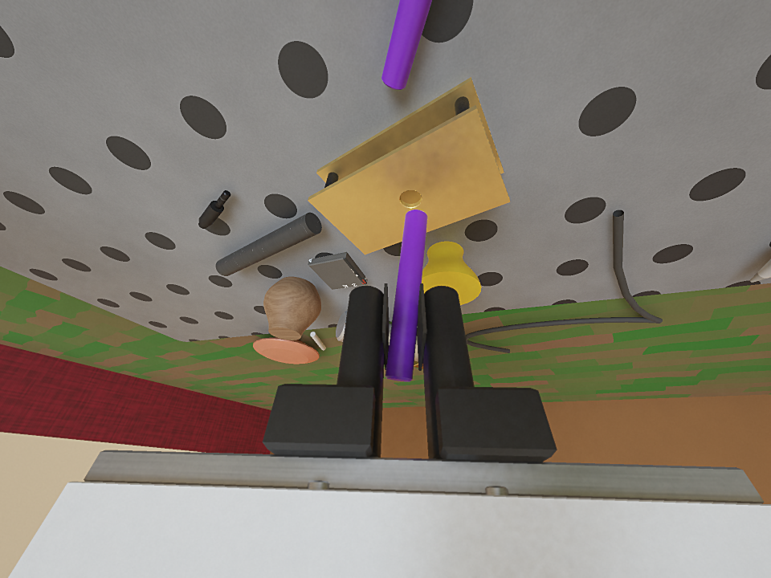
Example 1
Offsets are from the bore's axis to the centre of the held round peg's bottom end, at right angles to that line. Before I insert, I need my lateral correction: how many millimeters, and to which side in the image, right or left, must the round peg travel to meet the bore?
2.6 mm, left

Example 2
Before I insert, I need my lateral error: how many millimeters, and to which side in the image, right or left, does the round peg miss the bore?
2.6 mm, right

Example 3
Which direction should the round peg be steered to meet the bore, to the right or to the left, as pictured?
It should be steered to the left.

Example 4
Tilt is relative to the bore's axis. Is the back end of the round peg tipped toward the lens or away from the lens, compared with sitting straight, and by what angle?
Away from the lens, 11°

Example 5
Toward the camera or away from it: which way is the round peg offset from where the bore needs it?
Toward

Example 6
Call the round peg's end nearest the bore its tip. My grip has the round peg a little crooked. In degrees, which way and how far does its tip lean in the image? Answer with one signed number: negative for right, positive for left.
-4°
